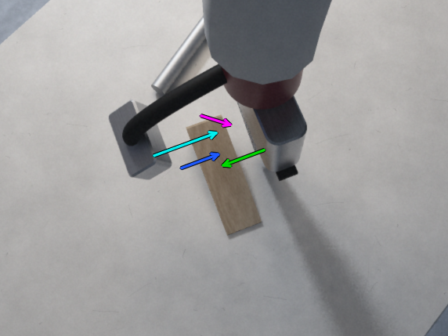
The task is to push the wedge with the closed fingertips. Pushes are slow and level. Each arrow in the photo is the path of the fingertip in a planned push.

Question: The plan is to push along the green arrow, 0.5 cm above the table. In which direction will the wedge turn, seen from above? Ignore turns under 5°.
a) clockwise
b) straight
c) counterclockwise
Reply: b
